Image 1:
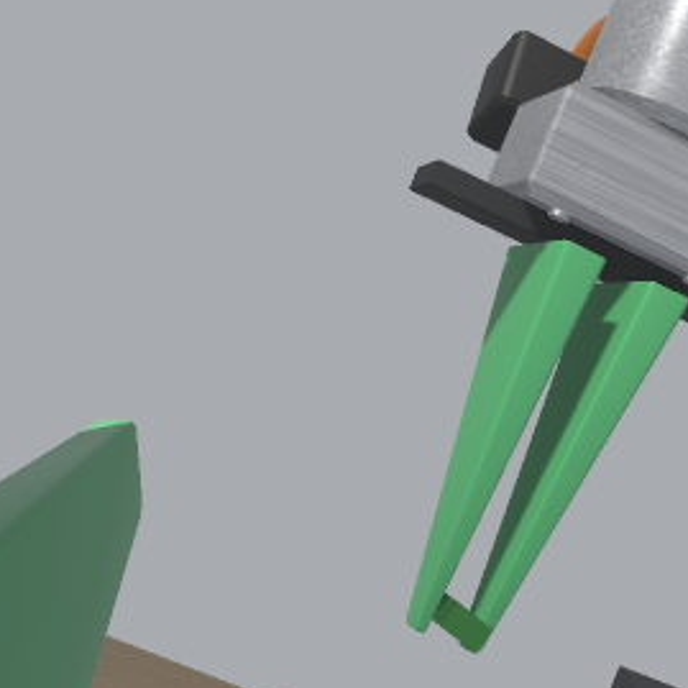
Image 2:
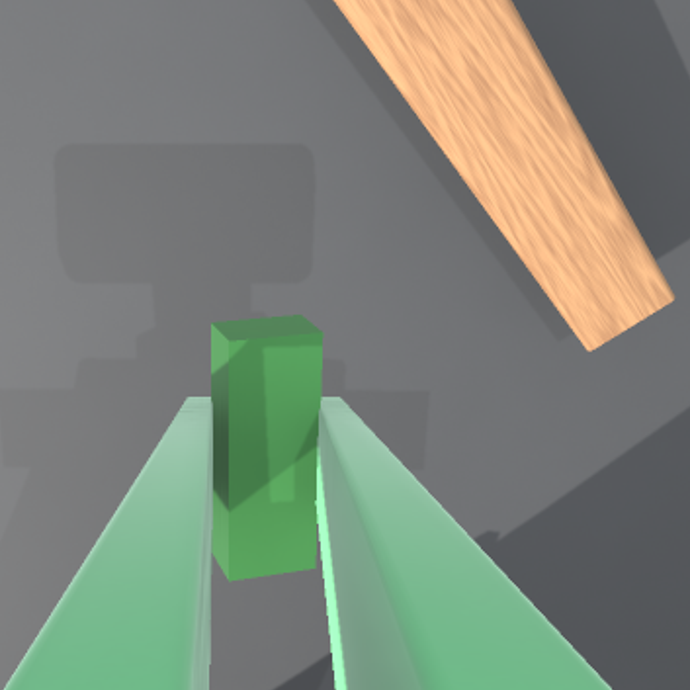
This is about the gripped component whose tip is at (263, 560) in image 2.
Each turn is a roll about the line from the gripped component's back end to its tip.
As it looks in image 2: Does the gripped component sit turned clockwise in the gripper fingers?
no

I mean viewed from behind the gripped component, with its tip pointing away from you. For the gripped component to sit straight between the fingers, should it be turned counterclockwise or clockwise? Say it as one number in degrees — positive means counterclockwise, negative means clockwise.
-17

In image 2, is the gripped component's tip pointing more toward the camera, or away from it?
away
